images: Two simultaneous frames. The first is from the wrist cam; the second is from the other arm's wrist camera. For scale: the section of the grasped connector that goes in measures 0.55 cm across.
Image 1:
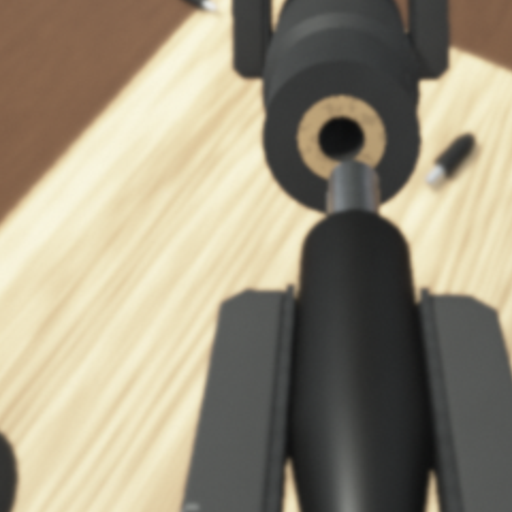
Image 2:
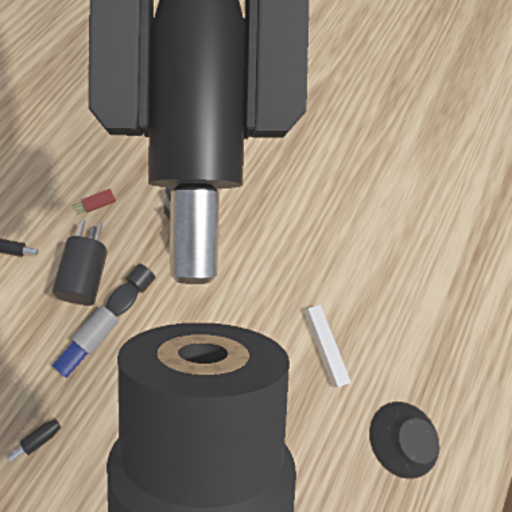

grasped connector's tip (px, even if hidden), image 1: [353, 176]
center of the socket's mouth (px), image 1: [341, 138]
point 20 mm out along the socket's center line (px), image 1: [343, 243]
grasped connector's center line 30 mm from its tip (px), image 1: [361, 480]
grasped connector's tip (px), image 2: [193, 282]
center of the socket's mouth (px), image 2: [203, 352]
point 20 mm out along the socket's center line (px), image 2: [206, 179]
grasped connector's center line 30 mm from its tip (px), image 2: [198, 13]
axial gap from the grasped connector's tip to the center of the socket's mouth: 8.5 mm
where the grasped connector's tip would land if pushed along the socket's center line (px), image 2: [192, 352]
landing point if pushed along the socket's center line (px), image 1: [351, 138]
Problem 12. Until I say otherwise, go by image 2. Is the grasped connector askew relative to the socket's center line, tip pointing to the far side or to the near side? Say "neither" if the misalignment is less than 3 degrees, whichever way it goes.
near side
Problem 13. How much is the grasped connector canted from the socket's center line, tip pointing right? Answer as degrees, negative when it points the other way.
0
